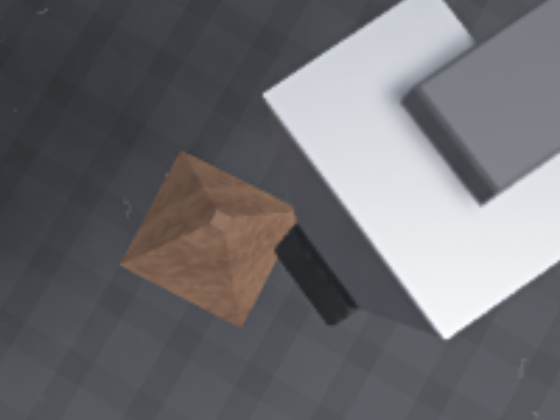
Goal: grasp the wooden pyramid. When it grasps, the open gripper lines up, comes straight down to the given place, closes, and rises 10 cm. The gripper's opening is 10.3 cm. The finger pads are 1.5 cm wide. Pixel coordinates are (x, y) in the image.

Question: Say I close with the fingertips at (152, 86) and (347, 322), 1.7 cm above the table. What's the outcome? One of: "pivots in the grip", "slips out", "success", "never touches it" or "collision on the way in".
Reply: slips out
